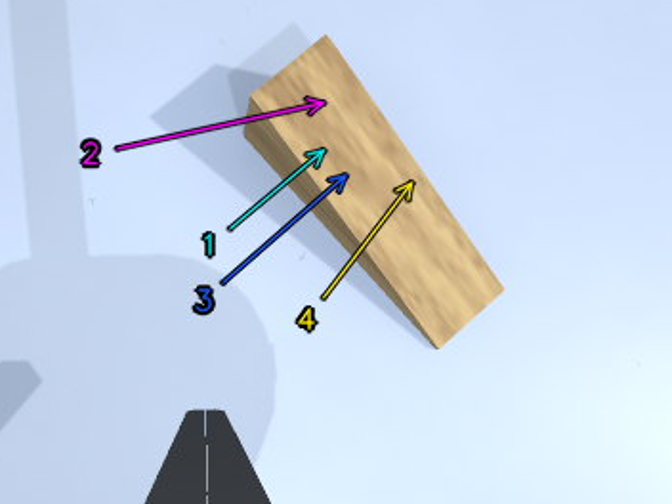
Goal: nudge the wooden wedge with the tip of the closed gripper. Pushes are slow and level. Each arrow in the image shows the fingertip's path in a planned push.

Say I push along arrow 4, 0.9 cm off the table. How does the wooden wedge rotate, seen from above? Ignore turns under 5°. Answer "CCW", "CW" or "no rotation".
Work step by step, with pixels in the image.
The push goes from [323, 297] to [411, 183].
In the image, it goes mostly up.
The center of mass is at [349, 172].
The push's line passes right of the center of mass.
Pushing up, right of the center of mass, turns it counterclockwise.
Answer: CCW
